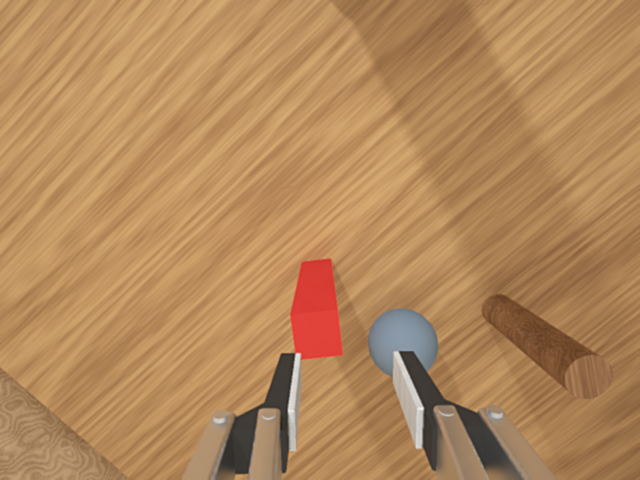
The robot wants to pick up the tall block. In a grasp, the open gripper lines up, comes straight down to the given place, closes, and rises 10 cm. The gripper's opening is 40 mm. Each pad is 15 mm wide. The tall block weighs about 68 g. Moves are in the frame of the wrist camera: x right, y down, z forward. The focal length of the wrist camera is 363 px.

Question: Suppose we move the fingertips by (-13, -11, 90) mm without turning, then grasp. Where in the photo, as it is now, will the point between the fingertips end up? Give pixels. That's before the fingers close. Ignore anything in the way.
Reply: (318, 305)

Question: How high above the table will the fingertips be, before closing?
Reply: 60 mm

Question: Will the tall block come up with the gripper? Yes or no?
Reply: Yes

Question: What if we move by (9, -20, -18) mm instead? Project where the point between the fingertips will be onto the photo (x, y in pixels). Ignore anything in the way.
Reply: (373, 332)

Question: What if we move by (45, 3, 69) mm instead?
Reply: (410, 334)

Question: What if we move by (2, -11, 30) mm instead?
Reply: (346, 327)

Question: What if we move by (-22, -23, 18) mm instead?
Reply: (298, 307)

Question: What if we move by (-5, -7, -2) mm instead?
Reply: (335, 352)

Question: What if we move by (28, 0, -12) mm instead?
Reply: (418, 378)

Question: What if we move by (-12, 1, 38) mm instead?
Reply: (319, 344)

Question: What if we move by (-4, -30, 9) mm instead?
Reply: (337, 296)
